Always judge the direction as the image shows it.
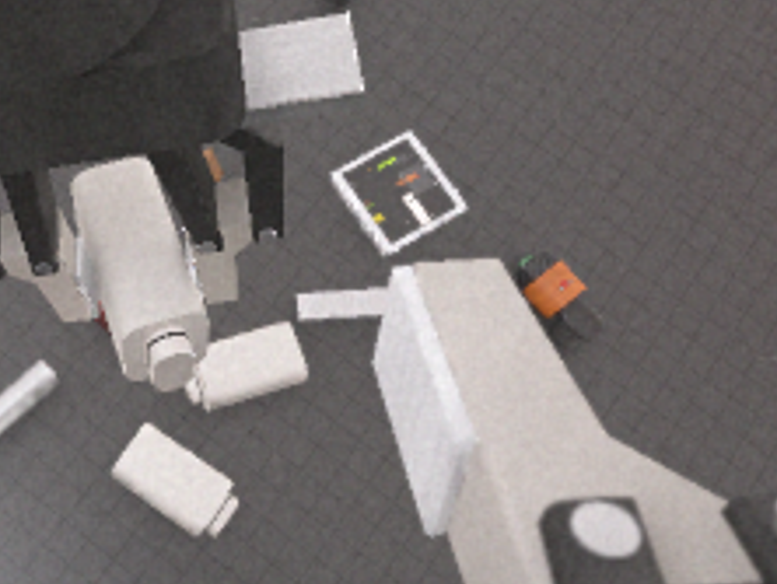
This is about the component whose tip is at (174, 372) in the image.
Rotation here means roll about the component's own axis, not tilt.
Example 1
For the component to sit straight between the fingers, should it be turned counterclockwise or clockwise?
counterclockwise
